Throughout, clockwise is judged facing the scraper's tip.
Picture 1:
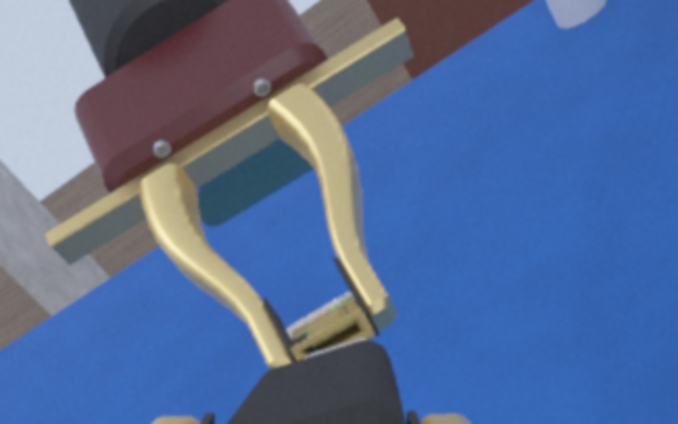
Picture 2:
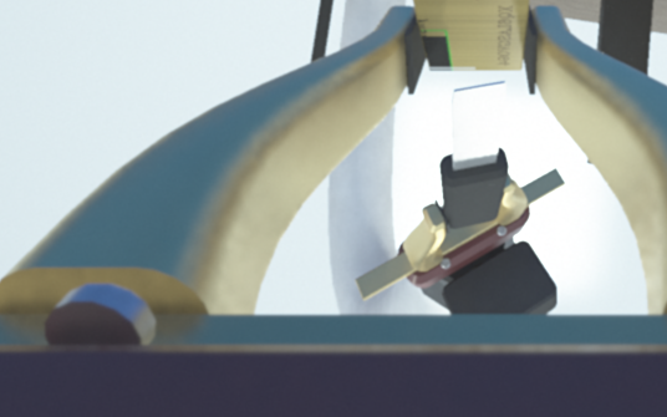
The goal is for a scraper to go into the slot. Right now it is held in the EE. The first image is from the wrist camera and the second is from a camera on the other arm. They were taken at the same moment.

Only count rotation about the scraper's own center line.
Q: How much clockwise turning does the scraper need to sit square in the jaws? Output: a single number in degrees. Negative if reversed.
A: -17
